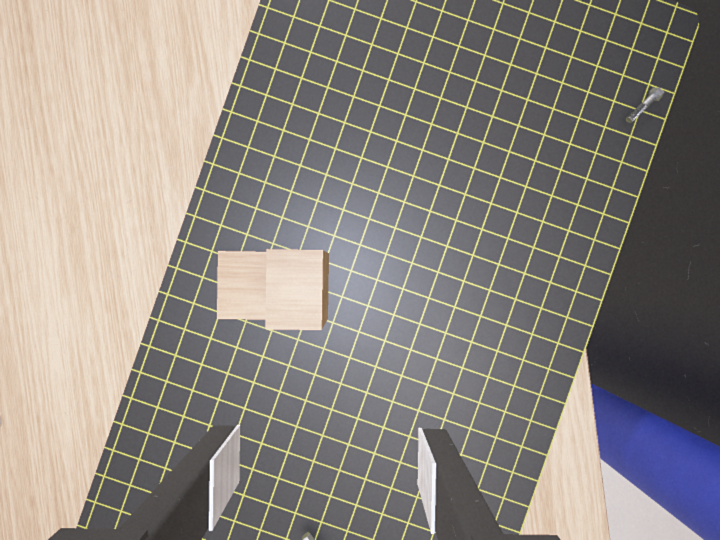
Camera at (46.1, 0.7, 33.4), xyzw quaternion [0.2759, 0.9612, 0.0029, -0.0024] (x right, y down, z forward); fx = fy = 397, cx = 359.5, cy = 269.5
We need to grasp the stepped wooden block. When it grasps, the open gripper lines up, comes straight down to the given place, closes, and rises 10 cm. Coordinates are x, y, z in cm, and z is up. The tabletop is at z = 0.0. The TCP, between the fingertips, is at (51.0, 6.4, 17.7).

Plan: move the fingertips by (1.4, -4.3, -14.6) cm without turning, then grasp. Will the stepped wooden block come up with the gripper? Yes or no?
Yes

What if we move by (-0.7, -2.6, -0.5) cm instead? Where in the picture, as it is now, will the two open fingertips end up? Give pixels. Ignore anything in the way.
(223, 386) and (396, 388)

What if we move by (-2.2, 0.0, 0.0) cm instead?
(287, 423) and (465, 426)

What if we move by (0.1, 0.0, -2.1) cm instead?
(252, 433) and (409, 435)

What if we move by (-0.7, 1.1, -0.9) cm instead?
(273, 457) and (441, 459)

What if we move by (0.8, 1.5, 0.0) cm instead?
(242, 495) and (420, 498)

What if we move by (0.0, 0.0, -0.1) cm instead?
(240, 451) and (417, 454)

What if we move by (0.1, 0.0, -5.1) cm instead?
(266, 409) and (401, 411)
